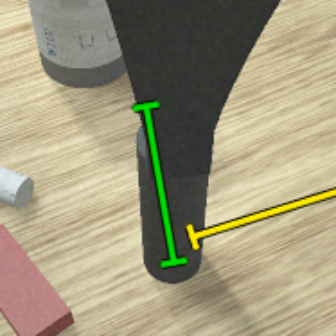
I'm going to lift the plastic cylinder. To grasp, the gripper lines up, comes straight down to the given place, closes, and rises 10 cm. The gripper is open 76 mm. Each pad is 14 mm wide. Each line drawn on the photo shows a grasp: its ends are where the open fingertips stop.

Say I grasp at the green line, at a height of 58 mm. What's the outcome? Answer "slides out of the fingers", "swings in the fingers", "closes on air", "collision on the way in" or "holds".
holds
